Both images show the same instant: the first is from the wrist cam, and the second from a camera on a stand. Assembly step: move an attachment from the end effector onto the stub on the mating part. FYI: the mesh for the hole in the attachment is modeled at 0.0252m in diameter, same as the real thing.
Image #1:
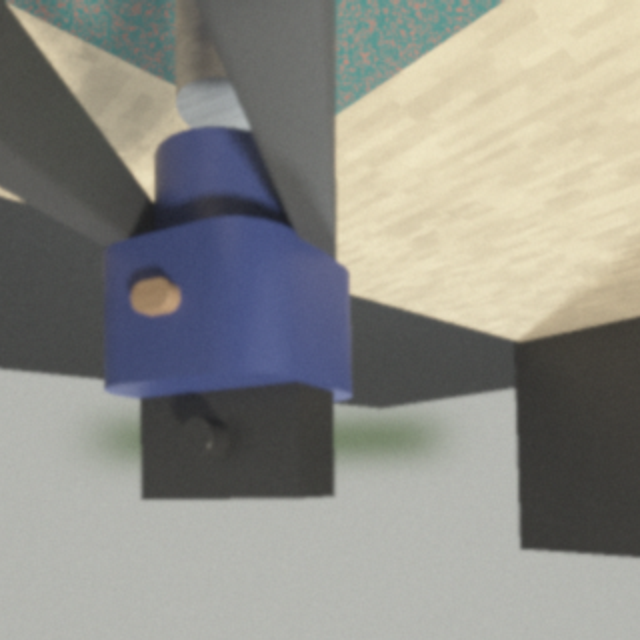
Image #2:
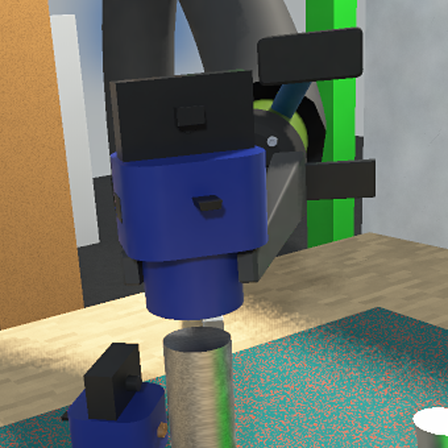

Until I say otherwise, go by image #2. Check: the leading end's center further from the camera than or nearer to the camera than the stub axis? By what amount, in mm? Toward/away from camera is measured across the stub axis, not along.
0.0 mm
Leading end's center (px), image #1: [232, 169]
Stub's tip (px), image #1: [231, 113]
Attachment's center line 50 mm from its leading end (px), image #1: [235, 382]
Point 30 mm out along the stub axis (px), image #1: [233, 239]
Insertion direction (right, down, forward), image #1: [-0.02, -1.00, 0.03]
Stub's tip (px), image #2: [196, 338]
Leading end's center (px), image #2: [194, 303]
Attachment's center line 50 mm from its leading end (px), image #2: [185, 161]
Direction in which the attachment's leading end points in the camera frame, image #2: [0.08, 0.94, 0.34]
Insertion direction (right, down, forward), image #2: [0.08, 0.94, 0.34]
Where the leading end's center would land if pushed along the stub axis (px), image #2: [197, 338]
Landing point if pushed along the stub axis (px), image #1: [231, 112]

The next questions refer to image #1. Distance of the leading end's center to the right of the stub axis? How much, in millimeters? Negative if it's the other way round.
0.0
